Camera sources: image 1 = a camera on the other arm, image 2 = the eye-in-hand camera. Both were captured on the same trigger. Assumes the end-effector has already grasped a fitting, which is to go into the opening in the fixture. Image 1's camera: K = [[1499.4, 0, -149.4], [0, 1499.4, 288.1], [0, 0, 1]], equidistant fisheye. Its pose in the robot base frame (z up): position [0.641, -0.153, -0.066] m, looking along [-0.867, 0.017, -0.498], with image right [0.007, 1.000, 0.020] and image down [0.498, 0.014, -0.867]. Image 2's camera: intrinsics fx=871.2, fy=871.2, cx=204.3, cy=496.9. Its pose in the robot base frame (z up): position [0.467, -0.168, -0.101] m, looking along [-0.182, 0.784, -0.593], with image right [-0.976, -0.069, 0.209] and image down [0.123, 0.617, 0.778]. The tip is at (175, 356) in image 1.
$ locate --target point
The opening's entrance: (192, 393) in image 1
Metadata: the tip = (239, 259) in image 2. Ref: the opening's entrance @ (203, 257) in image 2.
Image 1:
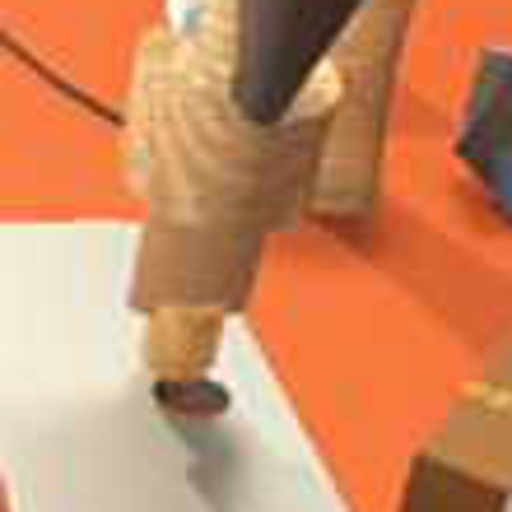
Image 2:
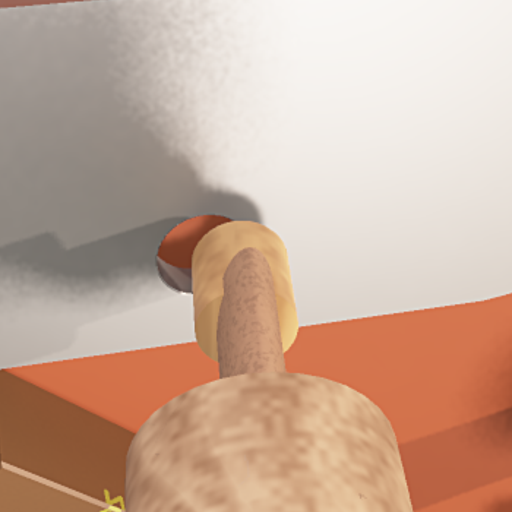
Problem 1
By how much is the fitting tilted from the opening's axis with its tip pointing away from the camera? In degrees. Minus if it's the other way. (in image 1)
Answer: +9

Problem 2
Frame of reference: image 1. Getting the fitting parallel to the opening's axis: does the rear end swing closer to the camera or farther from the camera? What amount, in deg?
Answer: farther, 9°

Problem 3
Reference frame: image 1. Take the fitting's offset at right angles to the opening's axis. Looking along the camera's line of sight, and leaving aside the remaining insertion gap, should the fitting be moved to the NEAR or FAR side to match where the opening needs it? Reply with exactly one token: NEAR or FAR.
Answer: NEAR

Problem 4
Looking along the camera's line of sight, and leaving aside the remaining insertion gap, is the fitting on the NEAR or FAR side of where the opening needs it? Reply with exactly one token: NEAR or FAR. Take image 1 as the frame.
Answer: FAR

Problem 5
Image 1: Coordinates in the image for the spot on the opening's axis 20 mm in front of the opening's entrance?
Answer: (209, 288)

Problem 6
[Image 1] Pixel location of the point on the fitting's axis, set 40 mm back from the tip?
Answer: (220, 156)

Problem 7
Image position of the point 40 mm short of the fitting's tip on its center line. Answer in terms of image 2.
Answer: (263, 492)

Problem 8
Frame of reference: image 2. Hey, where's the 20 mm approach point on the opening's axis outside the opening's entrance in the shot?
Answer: (236, 353)

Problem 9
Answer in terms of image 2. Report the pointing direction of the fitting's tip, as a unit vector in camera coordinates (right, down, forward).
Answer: [-0.04, -0.79, 0.61]

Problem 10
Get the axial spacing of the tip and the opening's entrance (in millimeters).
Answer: 4.8 mm

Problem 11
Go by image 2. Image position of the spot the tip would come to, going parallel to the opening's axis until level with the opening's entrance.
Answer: (231, 238)

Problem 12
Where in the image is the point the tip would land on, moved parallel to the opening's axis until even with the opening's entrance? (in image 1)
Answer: (172, 381)

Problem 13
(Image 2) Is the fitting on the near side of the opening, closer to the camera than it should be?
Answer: Yes

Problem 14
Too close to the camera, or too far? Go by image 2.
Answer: Too close.

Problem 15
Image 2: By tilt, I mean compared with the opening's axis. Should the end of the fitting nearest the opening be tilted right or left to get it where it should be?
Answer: left

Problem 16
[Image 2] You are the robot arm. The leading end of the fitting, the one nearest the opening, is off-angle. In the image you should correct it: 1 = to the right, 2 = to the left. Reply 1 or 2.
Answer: 2
